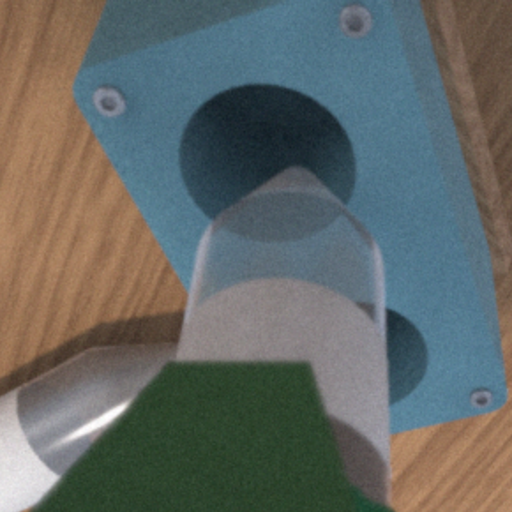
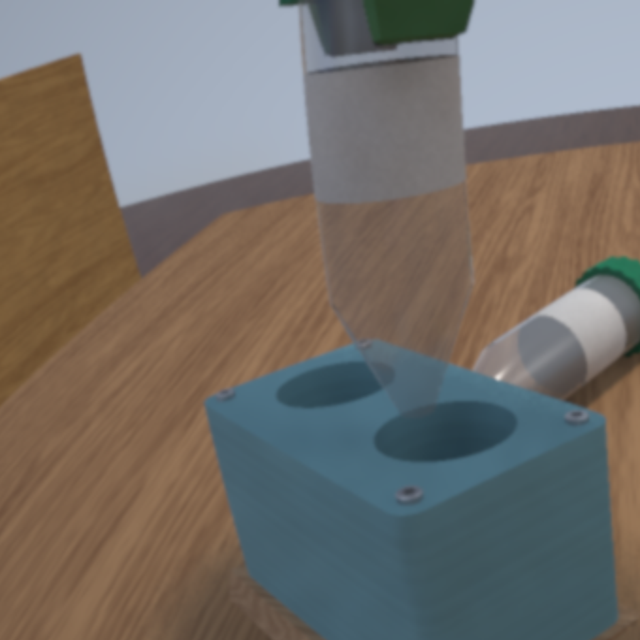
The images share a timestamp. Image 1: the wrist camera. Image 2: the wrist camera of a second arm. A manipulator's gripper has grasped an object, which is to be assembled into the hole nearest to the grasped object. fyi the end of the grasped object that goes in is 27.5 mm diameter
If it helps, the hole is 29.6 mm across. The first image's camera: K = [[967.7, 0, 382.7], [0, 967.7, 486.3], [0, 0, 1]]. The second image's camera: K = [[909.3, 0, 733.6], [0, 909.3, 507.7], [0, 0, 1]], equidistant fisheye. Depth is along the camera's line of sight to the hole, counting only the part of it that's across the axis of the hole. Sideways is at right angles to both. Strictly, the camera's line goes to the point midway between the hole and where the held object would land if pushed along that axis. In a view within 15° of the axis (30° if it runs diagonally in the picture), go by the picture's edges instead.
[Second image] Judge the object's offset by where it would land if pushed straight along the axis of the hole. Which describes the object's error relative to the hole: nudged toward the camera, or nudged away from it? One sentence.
It's nudged toward the camera.
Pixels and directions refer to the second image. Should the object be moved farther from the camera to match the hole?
Yes
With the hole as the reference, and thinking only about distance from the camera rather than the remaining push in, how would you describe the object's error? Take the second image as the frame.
Closer to the camera than the target
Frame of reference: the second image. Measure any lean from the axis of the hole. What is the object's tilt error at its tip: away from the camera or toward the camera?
The tip is off by 2° away from the camera.
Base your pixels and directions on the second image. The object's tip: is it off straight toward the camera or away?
Away, by 2°.
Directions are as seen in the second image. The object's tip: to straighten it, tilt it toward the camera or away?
Toward, by 2°.
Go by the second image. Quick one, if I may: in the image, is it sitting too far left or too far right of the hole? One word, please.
left
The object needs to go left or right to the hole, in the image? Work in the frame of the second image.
Right
